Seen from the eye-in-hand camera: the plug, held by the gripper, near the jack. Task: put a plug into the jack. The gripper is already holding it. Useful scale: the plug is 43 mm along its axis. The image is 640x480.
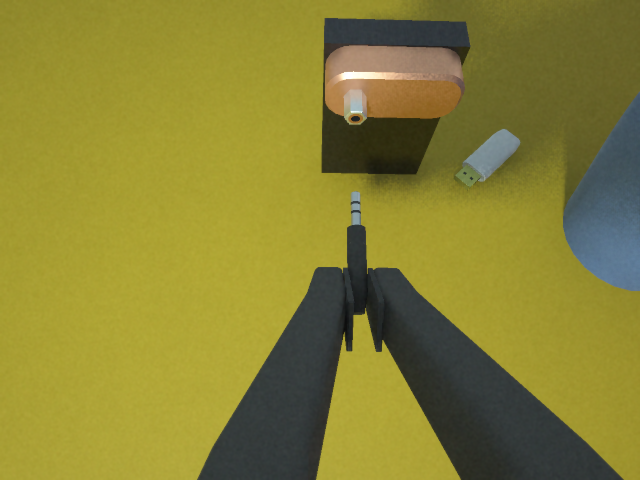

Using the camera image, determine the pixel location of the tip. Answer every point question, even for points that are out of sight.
(355, 192)

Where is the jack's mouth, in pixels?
(355, 118)

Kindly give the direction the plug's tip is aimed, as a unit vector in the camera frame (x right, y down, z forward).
[0.01, -0.92, 0.40]

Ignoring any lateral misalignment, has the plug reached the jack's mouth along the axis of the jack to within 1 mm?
No

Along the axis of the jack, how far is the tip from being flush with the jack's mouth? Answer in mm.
40.3 mm

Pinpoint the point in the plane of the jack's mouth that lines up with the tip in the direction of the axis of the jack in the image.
(353, 103)

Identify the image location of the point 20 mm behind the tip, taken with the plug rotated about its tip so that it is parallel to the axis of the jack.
(356, 244)

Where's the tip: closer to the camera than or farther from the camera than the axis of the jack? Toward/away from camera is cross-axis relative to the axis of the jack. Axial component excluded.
Closer

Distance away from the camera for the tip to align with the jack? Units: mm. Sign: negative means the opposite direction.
9.2

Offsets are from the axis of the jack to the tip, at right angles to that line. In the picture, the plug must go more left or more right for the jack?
More right

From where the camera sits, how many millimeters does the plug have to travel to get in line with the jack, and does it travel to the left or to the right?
0.9 mm, to the right

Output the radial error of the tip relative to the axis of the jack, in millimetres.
9.2
